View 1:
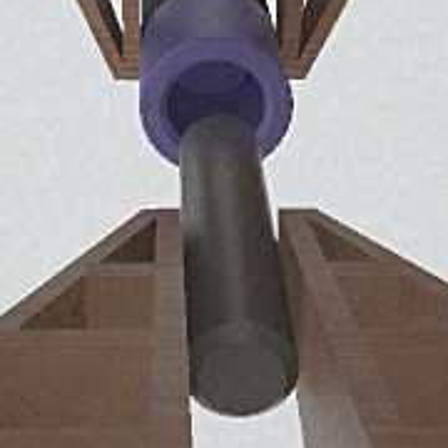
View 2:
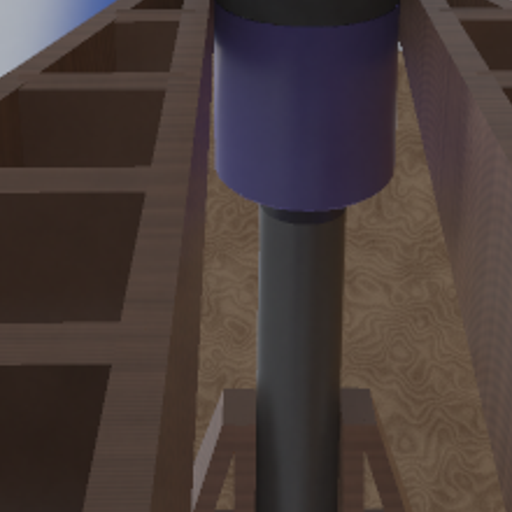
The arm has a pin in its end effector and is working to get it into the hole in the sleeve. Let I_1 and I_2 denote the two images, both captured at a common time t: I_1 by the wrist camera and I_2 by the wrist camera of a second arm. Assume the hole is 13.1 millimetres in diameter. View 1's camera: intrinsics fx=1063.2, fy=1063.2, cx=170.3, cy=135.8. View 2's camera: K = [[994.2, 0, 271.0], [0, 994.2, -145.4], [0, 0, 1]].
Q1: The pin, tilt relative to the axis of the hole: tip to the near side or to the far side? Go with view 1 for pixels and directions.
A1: Far side

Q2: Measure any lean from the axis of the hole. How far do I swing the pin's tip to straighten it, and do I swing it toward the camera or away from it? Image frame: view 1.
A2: 3°, toward the camera

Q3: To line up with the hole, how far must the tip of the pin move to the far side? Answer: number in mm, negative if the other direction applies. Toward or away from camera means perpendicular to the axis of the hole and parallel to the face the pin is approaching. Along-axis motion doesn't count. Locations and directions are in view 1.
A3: -3

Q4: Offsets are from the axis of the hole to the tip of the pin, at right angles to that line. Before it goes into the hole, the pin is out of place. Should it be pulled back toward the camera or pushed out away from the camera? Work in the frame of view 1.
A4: Pulled back
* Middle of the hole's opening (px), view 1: (216, 109)
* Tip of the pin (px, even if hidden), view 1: (219, 147)
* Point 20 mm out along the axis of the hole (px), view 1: (225, 184)
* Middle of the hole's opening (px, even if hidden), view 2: (304, 164)
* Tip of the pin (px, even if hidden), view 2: (303, 192)
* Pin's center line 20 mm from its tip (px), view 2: (299, 351)
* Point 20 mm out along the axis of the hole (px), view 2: (302, 323)
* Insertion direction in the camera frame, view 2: [0.00, -0.98, -0.19]
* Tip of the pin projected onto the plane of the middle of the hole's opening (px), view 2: (304, 152)
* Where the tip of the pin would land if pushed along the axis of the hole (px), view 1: (216, 129)
